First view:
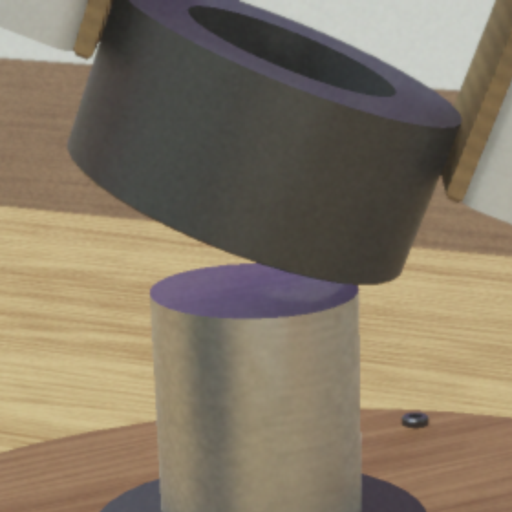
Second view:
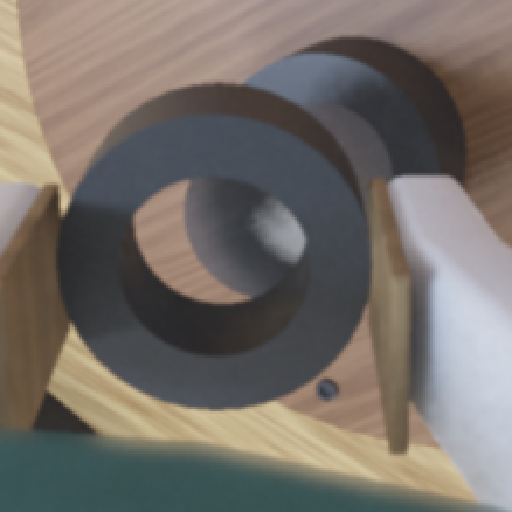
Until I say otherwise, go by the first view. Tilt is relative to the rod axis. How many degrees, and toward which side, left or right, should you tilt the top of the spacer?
21 degrees, left

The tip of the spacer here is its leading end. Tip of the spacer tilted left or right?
Left

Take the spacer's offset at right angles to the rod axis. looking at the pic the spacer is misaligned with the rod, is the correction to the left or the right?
to the right

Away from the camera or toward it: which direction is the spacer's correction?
Toward the camera.

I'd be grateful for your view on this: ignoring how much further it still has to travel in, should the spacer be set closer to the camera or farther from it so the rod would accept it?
closer

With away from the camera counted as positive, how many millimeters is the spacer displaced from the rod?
2.5 mm

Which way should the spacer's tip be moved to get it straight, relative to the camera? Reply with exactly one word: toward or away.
toward

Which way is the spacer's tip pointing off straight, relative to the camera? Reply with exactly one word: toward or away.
away

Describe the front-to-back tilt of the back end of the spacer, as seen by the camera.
Leaning toward the camera
